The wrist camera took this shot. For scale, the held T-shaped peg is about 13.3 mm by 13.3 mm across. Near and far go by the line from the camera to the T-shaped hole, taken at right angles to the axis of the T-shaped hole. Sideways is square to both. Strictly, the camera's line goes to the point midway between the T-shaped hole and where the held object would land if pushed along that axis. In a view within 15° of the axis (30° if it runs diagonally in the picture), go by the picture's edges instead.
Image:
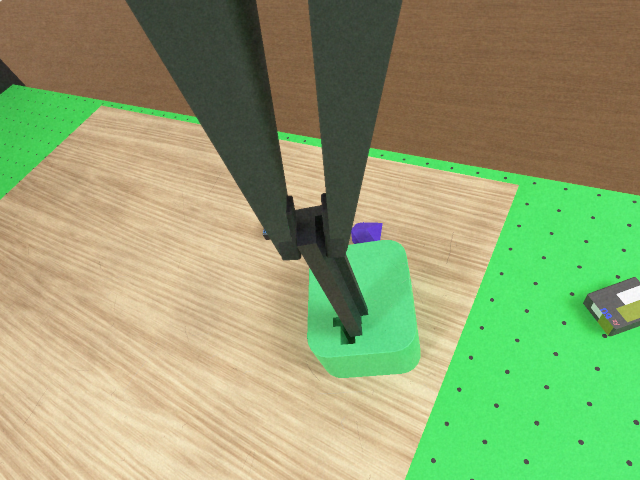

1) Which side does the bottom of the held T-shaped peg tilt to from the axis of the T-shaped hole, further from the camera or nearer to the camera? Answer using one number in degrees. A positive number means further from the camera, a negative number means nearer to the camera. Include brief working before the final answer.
If it were straight, the held T-shaped peg would be seen about 27° from end-on
It's seen about 21° from end-on
Its tail end leans 27 - 21 = 6° nearer to the camera, so its bottom points further from the camera
So: 6

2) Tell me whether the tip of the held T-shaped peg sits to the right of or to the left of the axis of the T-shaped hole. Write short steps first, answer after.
Bottom at [355, 322], T-shaped hole at [347, 329]
Gap along the axis ≈ 4.5 mm
Pushed straight in, it lands at [357, 326]
Its miss has a component of 9.9 px to the right
Scale that way ≈ 2.06 px/mm
Offset = 9.9 / 2.06 = 4.8 mm
So: Right
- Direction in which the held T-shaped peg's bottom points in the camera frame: [0.24, 0.50, 0.83]
